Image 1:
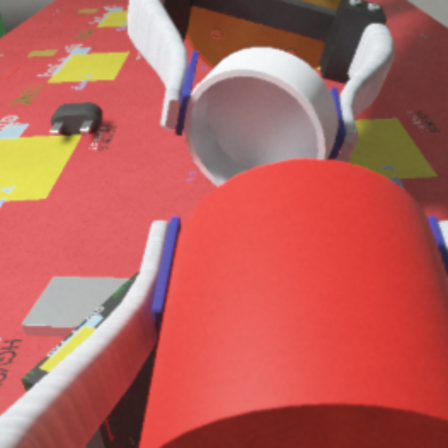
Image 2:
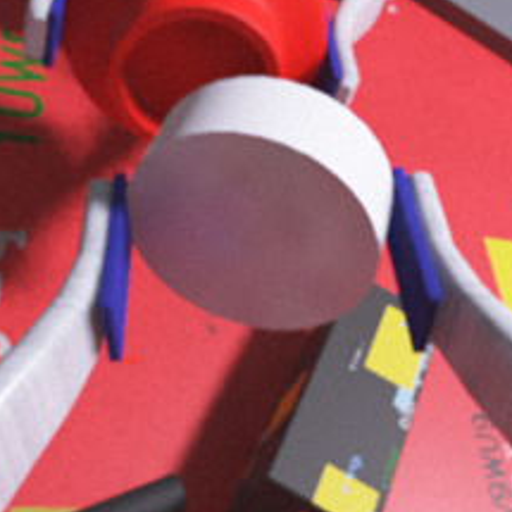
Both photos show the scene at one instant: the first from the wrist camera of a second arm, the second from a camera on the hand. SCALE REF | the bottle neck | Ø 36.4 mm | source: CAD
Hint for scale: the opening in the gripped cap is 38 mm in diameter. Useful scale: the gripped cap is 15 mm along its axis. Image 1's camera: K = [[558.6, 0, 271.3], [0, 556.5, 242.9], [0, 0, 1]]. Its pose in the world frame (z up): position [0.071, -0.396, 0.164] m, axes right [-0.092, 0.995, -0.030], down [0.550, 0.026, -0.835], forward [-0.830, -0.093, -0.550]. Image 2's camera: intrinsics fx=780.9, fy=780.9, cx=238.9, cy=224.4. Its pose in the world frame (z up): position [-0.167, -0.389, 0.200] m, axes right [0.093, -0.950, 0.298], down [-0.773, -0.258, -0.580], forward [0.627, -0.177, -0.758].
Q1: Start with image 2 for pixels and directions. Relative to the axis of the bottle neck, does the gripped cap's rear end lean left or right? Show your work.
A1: Leading end at [270, 182]
10 mm back along its center line: [255, 219]
If it were straight, that would be at [274, 222]
The difference has a component of 18.3 px left
At about 6.05 px/mm, that's 18.3 / 6.05 = 3.0 mm
Its rear end leans asin(3.0 / 10) = 17° that way, so its leading end points right
Answer: Left
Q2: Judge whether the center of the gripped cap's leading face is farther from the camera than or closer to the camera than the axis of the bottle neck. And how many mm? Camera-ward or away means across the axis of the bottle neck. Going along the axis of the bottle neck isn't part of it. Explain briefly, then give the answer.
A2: Image 2: leading end at [270, 182], bottle neck at [195, 85]
Image 1: leading end at [252, 141], bottle neck at [301, 218]
Let g be the gap along the axis, d the offset away from image 2's camera, and s the offset to the right in image 2
s ≈ 13.2 mm
In image 2 it looks 16.4 mm out along the axis: 0.55 g + 0.83 d - 0.06 s = 16.4
In image 1 it looks 22.6 mm out along the axis: 0.64 g - 0.71 d + 0.29 s = 22.6
Solving: g = 30.1 mm, d = 0.7 mm
Answer: Farther, 0.7 mm
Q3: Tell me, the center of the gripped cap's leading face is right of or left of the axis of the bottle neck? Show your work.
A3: Leading end at [270, 182], bottle neck at [195, 85]
Gap along the axis ≈ 30.0 mm
Pushed straight on, it lands at [260, 85]
Its miss has a component of 65.4 px right
Scale that way ≈ 4.95 px/mm
Offset = 65.4 / 4.95 = 13.2 mm
Answer: Right
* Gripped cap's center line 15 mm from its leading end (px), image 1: [268, 118]
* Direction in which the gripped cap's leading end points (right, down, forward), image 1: [-0.30, 0.60, -0.74]
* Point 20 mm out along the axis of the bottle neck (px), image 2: [194, 147]
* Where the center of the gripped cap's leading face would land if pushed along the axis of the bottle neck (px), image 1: [249, 208]
